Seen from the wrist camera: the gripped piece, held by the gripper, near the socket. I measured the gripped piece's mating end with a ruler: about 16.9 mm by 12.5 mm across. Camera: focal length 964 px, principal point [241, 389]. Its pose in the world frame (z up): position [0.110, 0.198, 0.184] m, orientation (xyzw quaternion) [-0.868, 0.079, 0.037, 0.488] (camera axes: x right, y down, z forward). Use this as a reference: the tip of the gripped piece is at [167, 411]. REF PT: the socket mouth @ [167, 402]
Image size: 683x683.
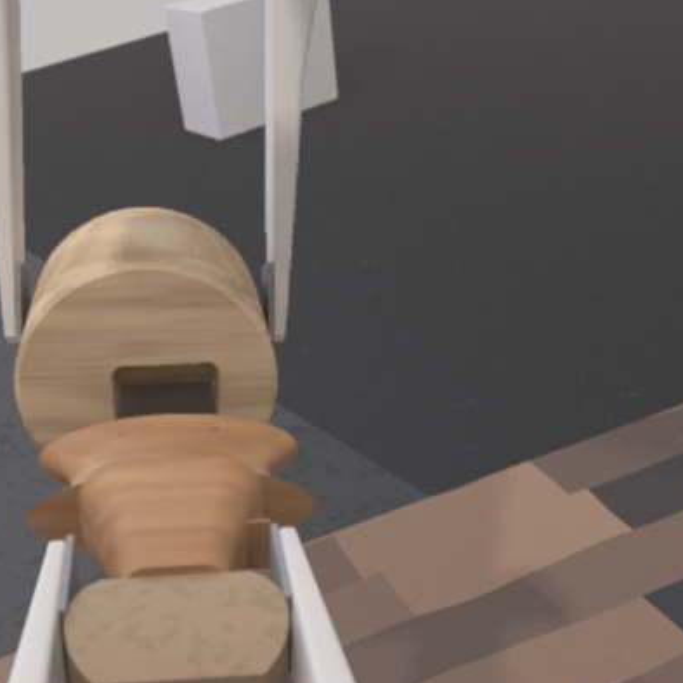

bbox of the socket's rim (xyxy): [112, 364, 219, 439]
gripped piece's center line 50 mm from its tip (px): [175, 580]
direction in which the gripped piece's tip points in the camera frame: [-0.09, -0.44, 0.89]
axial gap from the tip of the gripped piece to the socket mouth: 3.9 mm
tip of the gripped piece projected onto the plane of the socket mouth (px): [167, 402]

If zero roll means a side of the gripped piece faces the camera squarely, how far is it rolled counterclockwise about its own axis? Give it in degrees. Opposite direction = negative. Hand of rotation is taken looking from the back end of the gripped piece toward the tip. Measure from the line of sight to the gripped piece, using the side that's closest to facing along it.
0.0

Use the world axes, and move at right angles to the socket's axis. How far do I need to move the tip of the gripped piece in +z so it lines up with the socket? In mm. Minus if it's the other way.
0.0

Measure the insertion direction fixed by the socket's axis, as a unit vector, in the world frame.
[0.00, 1.00, -0.08]

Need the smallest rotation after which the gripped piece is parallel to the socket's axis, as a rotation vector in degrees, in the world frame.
[0, 0, 0]

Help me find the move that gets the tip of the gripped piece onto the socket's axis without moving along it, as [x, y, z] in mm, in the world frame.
[0.0, 0.0, 0.0]

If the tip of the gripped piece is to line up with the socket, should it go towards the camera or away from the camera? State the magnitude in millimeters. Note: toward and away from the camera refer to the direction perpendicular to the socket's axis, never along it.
0.0 mm
